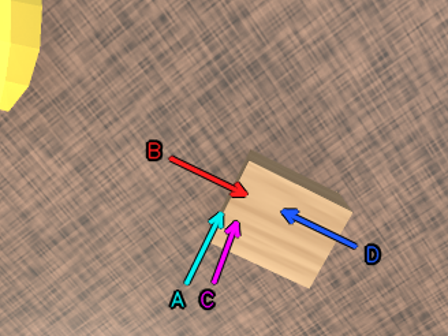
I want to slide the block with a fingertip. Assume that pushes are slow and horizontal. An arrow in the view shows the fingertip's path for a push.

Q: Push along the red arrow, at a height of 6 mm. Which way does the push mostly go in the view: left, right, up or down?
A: right

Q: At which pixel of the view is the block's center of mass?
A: (278, 216)

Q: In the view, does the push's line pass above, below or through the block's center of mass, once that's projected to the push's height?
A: Through it

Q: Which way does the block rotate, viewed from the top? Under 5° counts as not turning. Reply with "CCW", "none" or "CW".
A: none
